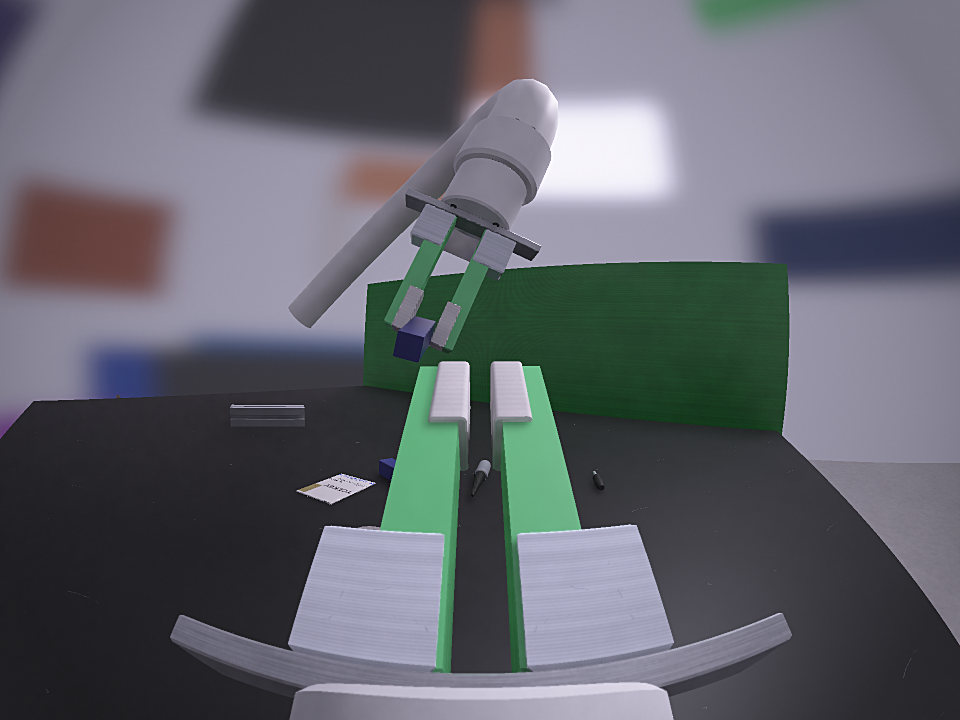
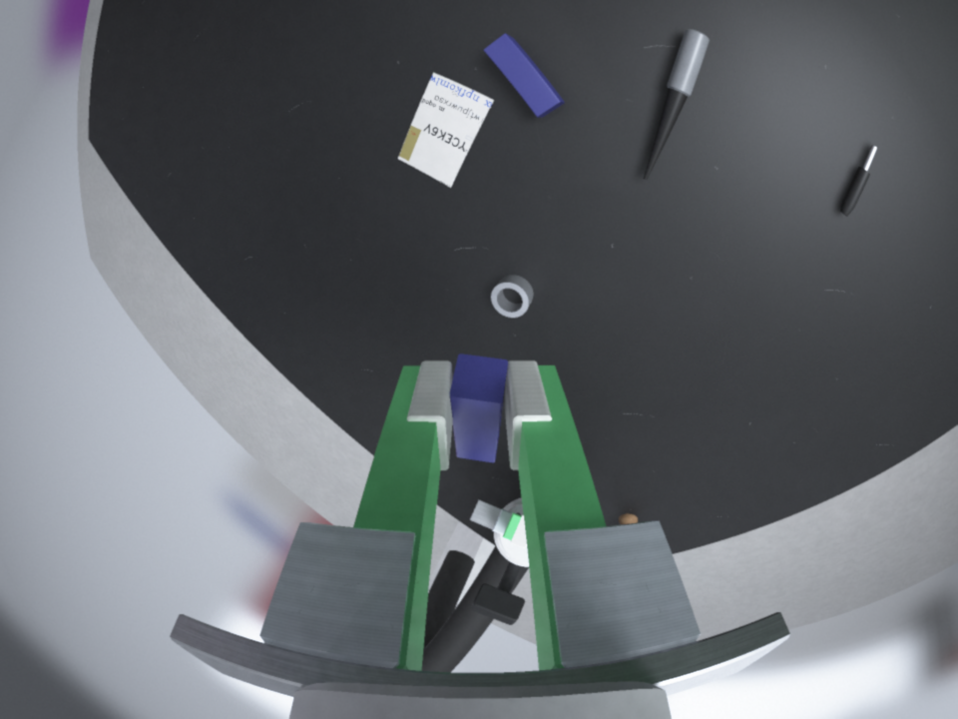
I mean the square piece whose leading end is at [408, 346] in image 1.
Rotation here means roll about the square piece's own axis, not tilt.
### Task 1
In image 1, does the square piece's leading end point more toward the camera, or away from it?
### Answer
toward

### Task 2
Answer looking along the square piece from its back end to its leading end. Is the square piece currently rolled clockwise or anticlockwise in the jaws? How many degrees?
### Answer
9 degrees clockwise
